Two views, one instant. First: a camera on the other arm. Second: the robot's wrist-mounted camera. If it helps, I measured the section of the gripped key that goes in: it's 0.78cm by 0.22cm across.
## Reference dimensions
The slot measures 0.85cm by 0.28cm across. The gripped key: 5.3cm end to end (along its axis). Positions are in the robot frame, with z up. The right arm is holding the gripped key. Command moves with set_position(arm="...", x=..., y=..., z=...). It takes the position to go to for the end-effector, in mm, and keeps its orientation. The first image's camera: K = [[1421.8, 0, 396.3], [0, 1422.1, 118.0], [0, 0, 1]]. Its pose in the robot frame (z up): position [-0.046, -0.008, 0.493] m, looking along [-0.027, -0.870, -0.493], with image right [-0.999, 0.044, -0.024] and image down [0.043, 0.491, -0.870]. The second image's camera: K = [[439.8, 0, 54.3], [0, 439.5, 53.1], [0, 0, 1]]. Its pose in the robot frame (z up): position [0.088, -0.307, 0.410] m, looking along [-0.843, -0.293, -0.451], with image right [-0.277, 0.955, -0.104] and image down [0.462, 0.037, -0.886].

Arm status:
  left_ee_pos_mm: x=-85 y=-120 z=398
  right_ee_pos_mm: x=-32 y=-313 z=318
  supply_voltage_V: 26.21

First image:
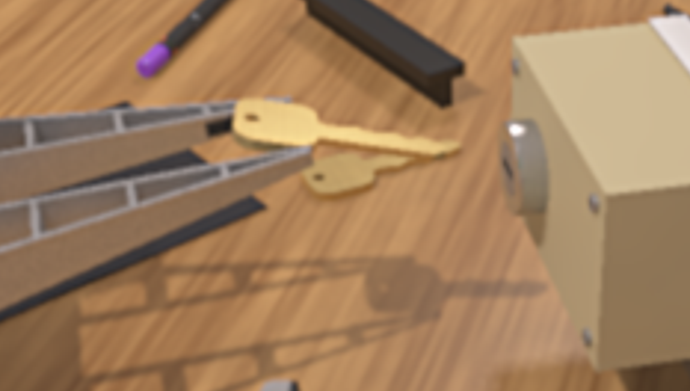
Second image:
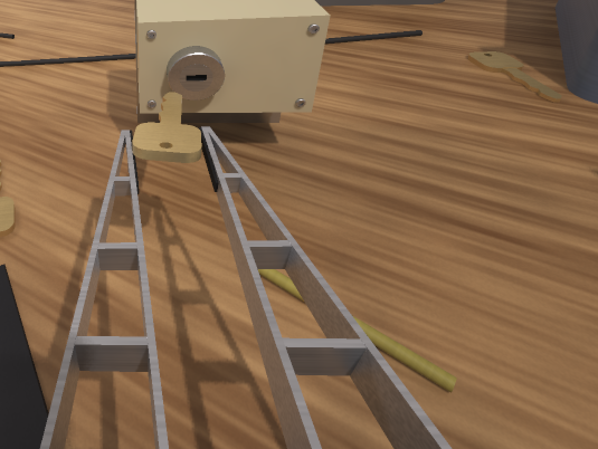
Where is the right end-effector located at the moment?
x=-32 y=-313 z=318

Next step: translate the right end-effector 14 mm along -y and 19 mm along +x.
set_position(arm="right", x=-13, y=-327, z=318)
